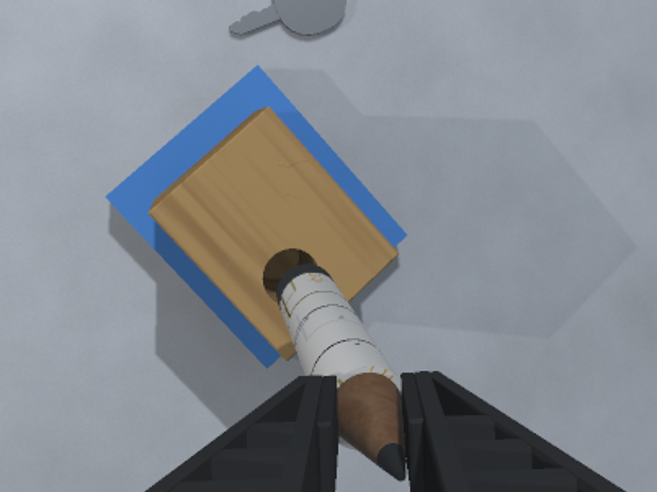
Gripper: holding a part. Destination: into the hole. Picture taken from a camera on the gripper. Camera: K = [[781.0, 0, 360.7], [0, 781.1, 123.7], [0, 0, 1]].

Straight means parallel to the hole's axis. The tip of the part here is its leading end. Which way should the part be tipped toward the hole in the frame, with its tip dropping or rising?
dropping
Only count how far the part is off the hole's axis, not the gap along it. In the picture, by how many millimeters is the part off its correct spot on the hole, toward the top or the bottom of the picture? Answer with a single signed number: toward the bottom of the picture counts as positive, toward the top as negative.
-1.3 mm
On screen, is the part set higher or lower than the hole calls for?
higher
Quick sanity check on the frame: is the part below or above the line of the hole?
Above
